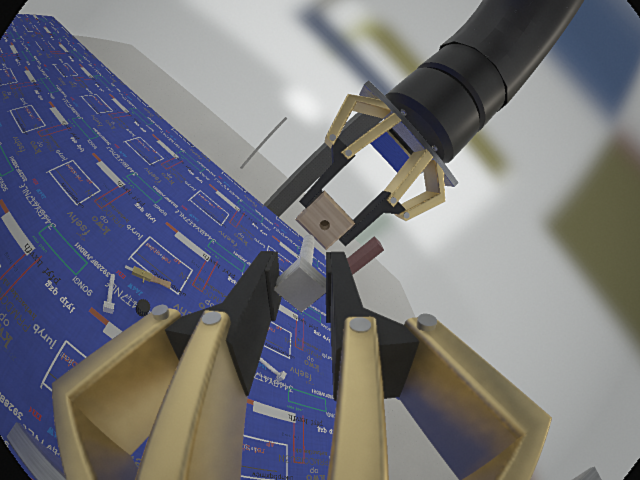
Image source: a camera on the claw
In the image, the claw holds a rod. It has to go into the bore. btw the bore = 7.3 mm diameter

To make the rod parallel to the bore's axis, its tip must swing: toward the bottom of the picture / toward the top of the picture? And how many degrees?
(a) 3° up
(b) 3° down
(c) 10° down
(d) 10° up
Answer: b

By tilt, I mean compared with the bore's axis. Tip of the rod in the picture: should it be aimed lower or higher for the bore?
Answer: lower

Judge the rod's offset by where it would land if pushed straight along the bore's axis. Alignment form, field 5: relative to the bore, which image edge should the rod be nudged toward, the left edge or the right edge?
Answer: Right edge

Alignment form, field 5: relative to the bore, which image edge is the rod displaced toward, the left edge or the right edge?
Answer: Left edge
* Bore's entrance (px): (324, 225)
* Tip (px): (309, 239)
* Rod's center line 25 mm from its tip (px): (305, 257)
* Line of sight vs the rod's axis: 20°
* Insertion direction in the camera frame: [-0.01, -0.27, 0.96]
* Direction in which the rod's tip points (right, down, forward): [-0.01, -0.33, 0.94]

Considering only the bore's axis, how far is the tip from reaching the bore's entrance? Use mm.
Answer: Unclear when looking along the axis: probably 29 to 46 mm. A look from the side would help.
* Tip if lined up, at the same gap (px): (324, 237)
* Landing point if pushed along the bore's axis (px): (312, 227)
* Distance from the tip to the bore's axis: 9.1 mm
